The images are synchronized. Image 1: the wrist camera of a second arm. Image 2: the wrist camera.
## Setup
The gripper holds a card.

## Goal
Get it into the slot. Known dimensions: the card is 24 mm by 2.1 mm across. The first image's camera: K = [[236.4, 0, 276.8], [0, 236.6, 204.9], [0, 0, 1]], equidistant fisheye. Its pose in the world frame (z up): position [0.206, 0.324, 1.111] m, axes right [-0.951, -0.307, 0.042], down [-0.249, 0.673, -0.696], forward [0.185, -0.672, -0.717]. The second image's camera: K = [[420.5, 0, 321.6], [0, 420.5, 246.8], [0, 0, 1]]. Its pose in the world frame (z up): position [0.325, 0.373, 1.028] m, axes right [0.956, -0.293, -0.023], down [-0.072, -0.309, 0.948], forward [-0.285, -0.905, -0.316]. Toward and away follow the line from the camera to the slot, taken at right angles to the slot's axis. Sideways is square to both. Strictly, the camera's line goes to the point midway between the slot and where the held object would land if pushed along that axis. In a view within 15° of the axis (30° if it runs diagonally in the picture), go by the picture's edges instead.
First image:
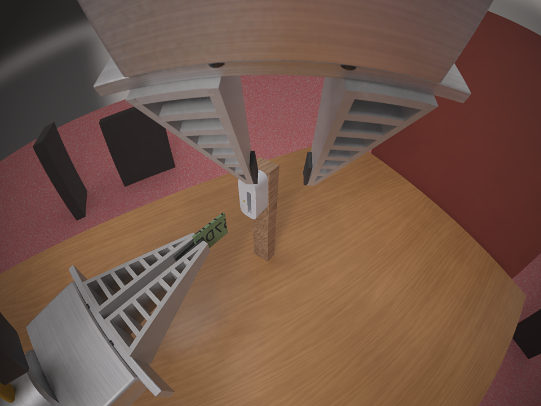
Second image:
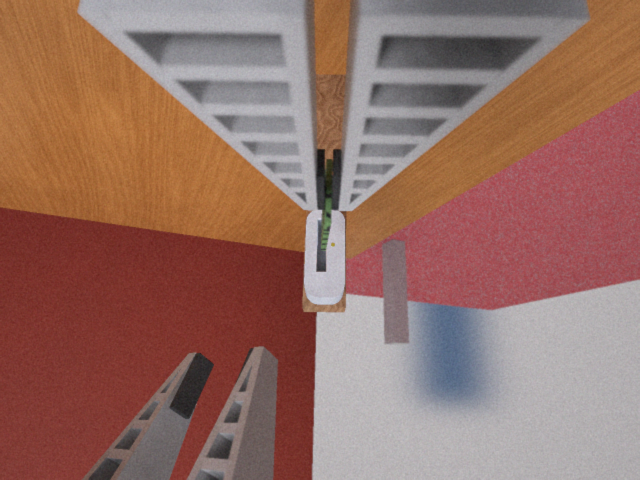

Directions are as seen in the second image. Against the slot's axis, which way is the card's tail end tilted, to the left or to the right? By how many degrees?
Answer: Right, 3 degrees

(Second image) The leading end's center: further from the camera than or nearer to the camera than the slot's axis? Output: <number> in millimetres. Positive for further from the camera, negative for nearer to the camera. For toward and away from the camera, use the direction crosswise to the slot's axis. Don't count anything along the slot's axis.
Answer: -0.4

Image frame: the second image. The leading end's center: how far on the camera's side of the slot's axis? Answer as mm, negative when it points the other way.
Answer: 0.4
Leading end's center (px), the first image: [225, 222]
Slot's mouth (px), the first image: [248, 203]
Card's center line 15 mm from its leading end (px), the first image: [212, 233]
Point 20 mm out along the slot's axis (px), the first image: [233, 217]
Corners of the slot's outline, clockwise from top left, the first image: [246, 191], [250, 193], [251, 214], [247, 212]
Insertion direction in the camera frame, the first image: [0.57, -0.57, 0.59]
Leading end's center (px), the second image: [324, 223]
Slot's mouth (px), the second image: [321, 244]
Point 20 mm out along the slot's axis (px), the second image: [321, 229]
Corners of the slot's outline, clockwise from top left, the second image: [317, 219], [326, 219], [325, 271], [316, 271]
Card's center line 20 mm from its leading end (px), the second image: [326, 204]
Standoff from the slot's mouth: 28.7 mm
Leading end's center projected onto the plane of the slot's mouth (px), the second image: [324, 245]
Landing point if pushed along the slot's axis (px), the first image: [247, 202]
